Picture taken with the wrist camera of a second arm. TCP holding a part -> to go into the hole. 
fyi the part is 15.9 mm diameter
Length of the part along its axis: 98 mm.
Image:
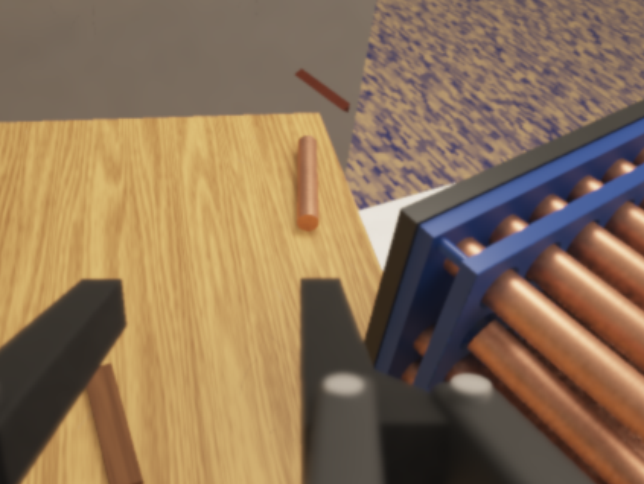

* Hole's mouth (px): [478, 331]
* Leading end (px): [481, 333]
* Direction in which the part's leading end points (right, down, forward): [-0.66, -0.68, 0.32]
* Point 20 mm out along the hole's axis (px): [515, 365]
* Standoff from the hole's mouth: 1.6 mm
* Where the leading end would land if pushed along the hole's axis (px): [478, 331]
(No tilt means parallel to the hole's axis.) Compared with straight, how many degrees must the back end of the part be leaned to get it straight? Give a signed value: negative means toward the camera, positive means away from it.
-10.7°
